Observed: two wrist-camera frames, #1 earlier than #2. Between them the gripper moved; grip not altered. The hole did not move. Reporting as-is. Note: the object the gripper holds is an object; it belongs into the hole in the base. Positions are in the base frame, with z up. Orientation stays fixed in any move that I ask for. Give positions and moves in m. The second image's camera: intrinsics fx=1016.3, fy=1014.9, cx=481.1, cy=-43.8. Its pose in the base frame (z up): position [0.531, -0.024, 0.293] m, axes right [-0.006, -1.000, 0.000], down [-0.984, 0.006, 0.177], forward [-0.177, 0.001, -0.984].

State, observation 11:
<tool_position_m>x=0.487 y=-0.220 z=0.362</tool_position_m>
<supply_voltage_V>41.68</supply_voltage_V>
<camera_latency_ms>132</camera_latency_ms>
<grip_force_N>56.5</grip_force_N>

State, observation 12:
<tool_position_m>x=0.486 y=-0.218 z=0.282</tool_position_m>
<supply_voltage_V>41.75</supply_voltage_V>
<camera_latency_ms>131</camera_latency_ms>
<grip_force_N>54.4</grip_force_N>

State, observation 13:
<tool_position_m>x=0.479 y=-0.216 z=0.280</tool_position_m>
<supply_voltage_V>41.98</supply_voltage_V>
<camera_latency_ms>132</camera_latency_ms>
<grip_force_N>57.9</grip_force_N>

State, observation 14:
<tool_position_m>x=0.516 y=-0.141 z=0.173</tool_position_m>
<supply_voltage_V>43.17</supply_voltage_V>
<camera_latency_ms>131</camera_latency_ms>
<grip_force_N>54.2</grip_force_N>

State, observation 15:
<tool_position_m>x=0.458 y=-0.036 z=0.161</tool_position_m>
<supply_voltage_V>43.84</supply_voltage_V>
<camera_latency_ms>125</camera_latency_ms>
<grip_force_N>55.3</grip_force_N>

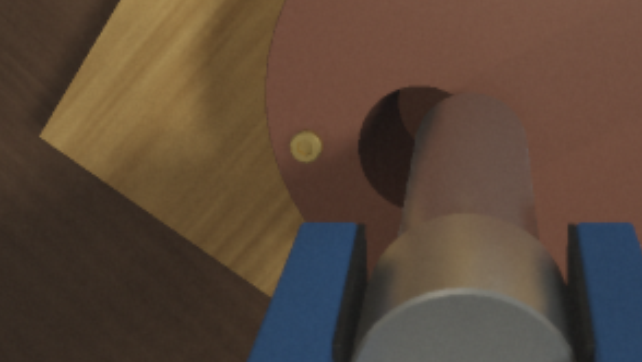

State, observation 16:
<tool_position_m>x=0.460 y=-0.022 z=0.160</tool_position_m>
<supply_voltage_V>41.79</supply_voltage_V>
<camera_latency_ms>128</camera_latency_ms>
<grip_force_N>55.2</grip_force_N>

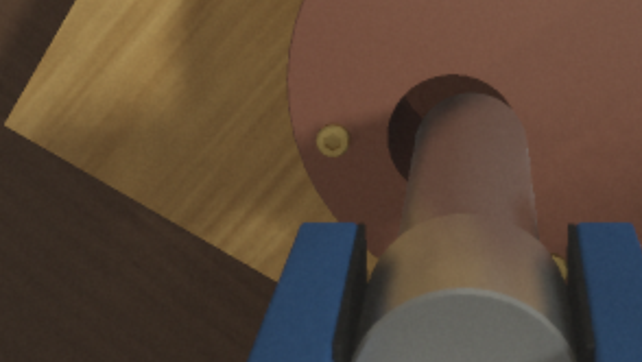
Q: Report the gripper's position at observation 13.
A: x=0.479 y=-0.216 z=0.280
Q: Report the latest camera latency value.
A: 128 ms
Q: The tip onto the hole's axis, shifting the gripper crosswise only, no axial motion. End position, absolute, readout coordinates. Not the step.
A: x=0.461 y=-0.018 z=0.160
